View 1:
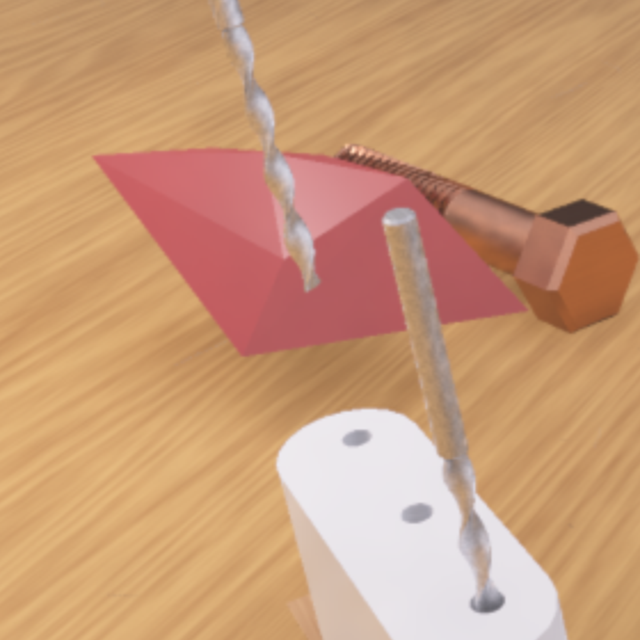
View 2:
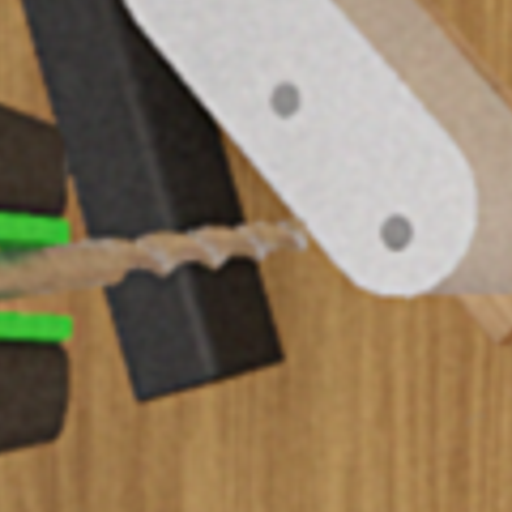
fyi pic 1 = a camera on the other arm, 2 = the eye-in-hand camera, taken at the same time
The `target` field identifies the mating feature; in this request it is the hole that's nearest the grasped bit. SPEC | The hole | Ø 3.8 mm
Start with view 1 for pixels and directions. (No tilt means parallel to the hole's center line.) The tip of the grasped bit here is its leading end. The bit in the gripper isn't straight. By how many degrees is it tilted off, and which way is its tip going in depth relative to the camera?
7°, tip toward the camera
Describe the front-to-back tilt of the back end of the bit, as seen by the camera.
Leaning away from the camera
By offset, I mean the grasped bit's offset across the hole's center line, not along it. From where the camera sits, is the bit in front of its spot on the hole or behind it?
behind
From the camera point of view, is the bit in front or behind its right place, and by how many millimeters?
Behind, 1.4 mm
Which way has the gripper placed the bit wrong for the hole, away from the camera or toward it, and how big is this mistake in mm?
Away from the camera, 1.4 mm.
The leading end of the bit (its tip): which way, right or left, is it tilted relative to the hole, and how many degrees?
Right, 3°
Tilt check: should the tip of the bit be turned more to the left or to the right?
left
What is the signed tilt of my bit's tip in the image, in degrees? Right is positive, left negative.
3°
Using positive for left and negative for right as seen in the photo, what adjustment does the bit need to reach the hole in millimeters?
-0.8 mm
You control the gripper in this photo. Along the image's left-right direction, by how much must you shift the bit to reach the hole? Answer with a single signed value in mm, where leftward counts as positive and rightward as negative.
-0.8 mm
